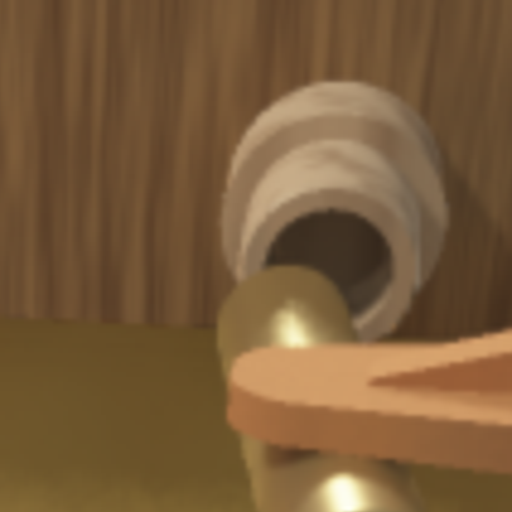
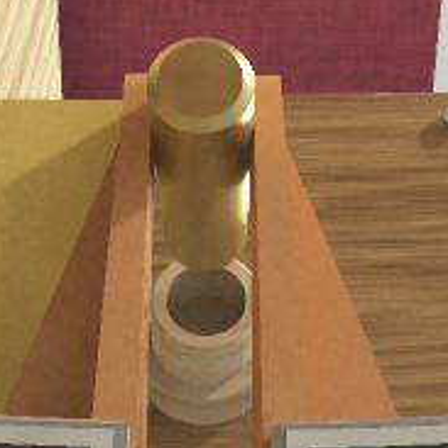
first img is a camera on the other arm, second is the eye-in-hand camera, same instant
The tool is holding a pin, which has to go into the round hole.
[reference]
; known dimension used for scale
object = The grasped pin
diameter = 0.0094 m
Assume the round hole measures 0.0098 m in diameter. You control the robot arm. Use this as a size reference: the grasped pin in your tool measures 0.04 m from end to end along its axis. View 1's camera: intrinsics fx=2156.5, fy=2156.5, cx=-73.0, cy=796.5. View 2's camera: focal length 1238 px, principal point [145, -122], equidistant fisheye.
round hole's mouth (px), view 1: [328, 273]
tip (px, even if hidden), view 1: [281, 324]
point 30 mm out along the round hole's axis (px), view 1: [315, 429]
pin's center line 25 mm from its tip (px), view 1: [328, 475]
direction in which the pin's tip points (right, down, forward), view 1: [0.02, -0.55, 0.83]
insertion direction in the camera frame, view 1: [0.18, -0.53, 0.83]
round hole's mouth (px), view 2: [206, 299]
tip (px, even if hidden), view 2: [205, 235]
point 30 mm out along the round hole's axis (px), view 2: [208, 171]
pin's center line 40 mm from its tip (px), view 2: [200, 80]
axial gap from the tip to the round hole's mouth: 11 mm
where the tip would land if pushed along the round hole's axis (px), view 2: [204, 277]
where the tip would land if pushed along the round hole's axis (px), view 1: [287, 273]

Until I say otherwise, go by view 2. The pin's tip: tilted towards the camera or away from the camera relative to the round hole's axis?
away

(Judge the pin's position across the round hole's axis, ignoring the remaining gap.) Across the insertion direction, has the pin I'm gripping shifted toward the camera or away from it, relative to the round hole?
It has shifted away from the camera.

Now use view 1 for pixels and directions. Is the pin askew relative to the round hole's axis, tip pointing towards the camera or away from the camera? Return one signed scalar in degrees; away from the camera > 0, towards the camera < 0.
-1

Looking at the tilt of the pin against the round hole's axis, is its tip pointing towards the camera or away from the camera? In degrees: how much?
towards, 1°
